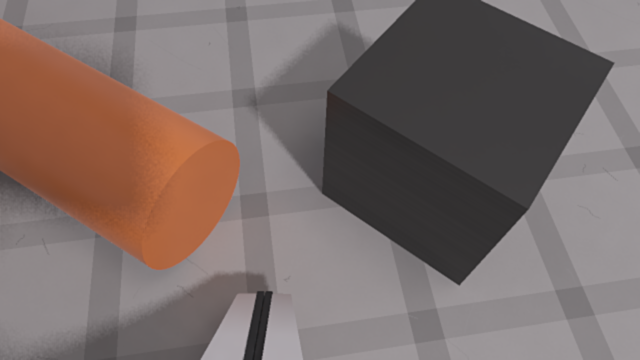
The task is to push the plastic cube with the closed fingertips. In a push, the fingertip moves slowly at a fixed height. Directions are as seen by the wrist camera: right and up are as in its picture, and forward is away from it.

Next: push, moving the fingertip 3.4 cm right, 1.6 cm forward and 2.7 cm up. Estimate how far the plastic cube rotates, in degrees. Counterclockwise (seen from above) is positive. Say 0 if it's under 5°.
0

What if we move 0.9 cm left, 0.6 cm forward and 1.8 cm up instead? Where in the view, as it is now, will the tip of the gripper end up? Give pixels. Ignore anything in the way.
[229, 224]
